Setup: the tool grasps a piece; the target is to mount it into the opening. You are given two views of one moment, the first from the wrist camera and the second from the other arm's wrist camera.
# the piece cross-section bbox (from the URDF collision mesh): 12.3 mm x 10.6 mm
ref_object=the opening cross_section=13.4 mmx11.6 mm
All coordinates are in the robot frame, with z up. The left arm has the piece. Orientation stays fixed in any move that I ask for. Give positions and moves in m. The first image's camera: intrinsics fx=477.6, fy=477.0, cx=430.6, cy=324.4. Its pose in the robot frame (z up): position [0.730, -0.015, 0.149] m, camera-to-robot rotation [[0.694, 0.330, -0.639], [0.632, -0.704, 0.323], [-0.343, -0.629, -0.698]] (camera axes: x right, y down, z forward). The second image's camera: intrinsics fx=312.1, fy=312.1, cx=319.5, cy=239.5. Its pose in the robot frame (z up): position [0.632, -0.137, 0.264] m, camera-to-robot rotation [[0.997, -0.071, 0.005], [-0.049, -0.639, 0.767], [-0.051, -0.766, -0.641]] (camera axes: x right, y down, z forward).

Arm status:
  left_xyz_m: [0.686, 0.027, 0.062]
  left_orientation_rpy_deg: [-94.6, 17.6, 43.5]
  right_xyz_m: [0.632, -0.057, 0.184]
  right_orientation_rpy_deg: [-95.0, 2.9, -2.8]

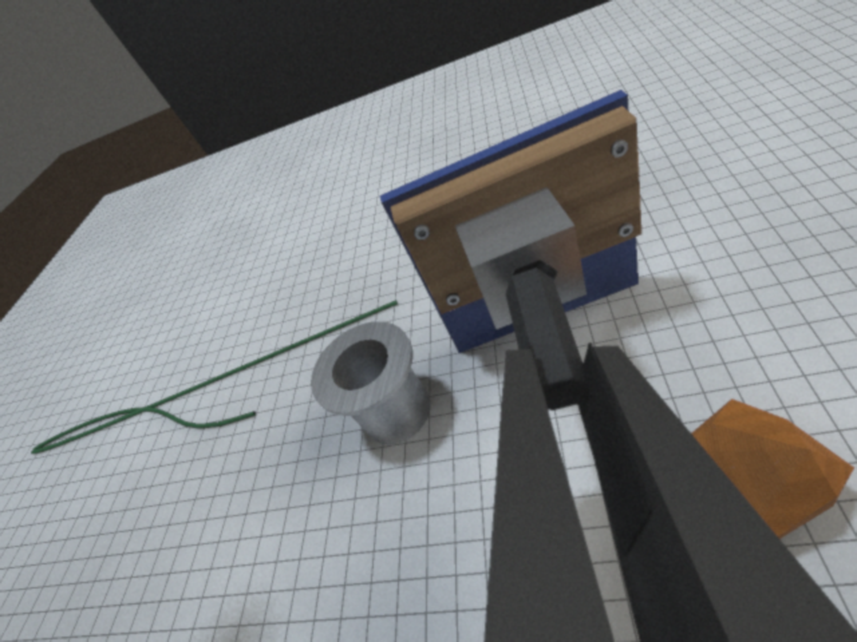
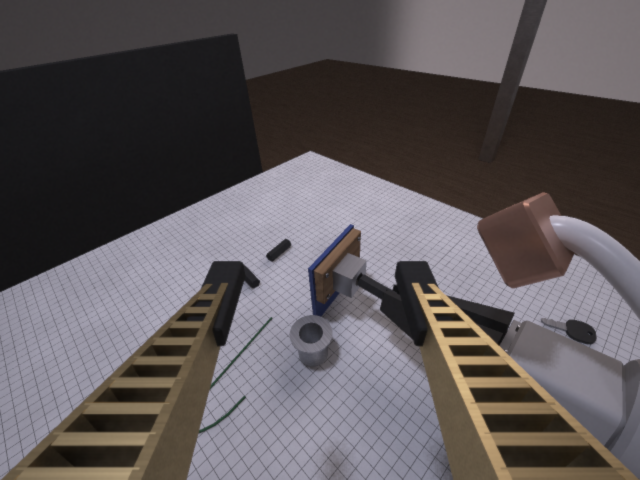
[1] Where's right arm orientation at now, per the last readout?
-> [-95.0, 2.9, -2.8]
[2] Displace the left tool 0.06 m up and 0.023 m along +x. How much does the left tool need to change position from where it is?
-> [0.023, 0.000, 0.060]
